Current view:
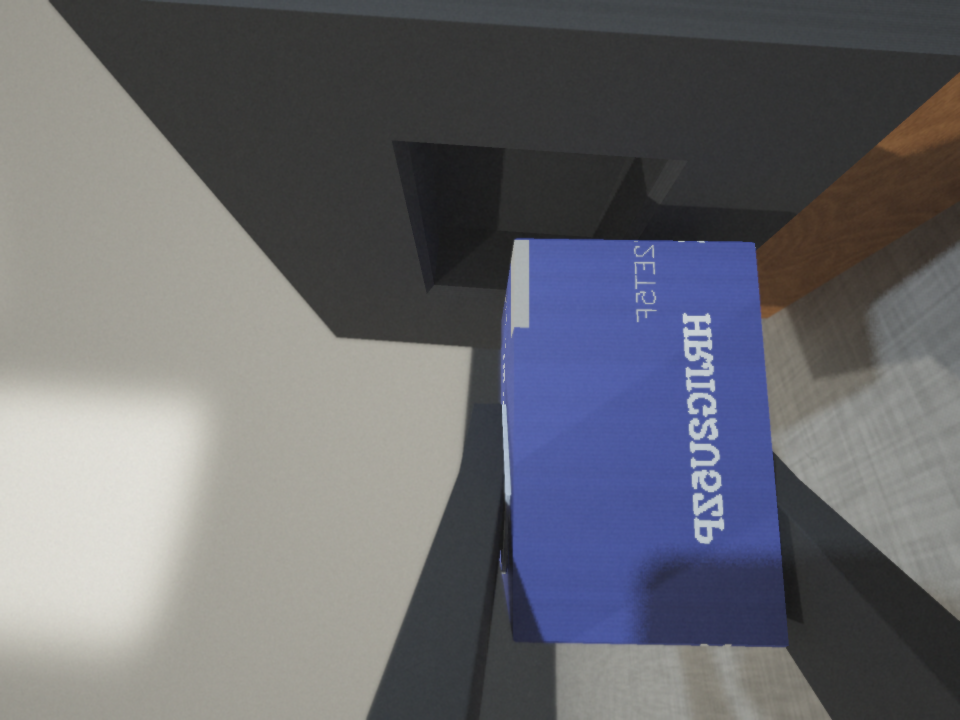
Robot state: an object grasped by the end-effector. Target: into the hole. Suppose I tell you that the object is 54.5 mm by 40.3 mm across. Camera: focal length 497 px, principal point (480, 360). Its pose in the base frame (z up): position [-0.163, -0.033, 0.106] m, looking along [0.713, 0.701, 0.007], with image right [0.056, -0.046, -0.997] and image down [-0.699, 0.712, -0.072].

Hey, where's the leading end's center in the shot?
(597, 289)
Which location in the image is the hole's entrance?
(521, 245)
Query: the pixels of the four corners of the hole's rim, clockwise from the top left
(406, 149), (670, 168), (589, 302), (433, 291)
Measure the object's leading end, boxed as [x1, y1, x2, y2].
[503, 238, 750, 321]
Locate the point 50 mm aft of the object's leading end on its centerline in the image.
(603, 524)
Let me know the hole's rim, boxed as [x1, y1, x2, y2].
[406, 149, 670, 302]
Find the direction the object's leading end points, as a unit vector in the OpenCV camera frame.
[0.02, -0.98, 0.17]
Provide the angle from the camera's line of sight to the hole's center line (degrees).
61 degrees
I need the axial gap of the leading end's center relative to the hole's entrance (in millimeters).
6 mm
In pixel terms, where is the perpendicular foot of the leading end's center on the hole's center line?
(520, 271)
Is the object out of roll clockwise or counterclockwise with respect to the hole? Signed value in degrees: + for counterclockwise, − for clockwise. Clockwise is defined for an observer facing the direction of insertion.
1
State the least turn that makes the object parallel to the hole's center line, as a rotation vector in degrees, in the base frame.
[2, 3, 6]
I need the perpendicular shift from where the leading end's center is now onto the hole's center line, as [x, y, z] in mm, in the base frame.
[-3.2, -5.6, 17.7]
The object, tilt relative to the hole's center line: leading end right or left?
Left
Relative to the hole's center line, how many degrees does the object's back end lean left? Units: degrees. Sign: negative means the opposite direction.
-2
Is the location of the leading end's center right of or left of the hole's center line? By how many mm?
Right, 17 mm
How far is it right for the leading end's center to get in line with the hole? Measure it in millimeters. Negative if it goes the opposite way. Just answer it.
-17
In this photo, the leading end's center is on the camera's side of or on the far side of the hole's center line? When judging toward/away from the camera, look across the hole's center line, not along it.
Far side
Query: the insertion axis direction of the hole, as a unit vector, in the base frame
[0.87, -0.50, 0.00]
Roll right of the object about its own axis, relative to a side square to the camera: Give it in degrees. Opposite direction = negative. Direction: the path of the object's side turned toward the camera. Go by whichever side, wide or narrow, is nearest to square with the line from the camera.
13
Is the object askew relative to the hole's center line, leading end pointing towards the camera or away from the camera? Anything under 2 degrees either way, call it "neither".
Towards
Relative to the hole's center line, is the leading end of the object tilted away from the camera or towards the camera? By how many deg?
Towards, 6 degrees
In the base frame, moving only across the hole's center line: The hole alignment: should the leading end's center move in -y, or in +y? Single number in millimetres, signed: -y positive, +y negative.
6
